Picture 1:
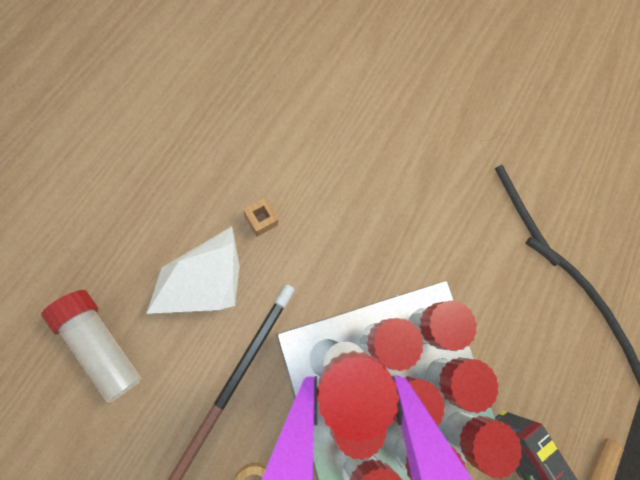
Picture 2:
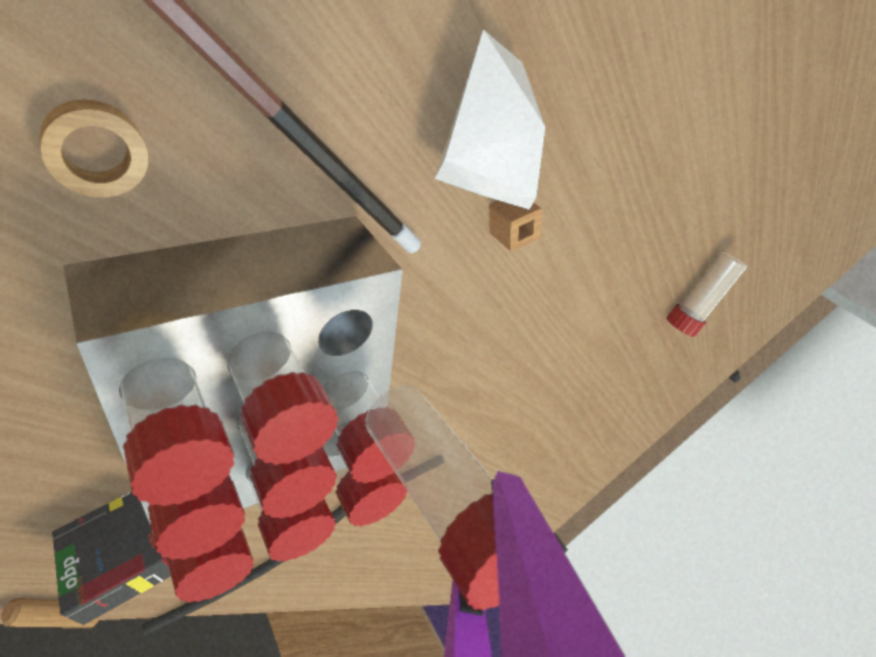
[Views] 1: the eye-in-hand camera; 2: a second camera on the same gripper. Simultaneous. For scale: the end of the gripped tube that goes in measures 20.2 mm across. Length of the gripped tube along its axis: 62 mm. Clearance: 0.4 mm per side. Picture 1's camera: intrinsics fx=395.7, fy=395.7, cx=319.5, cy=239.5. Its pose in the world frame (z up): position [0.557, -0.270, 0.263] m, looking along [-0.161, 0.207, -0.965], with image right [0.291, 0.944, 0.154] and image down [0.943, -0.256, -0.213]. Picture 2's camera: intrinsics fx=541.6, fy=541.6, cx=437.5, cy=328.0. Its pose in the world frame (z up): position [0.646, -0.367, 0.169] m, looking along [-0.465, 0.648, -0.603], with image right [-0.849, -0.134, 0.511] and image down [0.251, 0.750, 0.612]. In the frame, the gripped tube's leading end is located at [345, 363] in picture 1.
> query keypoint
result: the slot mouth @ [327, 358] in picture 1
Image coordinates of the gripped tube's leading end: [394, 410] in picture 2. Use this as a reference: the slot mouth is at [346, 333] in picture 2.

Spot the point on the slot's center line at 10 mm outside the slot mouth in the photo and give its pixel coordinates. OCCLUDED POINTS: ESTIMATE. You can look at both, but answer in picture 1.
[331, 359]

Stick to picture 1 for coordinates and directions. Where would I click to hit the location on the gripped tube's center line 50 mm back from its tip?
[354, 389]

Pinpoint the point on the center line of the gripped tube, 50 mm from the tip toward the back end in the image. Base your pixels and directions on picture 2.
[483, 530]

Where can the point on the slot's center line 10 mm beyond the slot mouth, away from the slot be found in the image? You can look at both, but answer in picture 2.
[358, 351]

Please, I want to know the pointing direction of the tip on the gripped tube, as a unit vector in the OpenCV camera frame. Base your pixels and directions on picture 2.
[-0.50, -0.48, 0.72]

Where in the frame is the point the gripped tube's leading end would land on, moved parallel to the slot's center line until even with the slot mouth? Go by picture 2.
[345, 336]

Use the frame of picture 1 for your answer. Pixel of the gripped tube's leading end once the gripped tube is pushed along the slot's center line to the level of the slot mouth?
[330, 357]

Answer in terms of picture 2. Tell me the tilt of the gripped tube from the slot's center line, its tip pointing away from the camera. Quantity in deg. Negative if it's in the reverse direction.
9.6

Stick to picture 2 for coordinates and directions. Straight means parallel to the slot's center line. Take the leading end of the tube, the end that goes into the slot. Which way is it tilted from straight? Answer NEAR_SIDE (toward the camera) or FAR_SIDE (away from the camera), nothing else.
FAR_SIDE
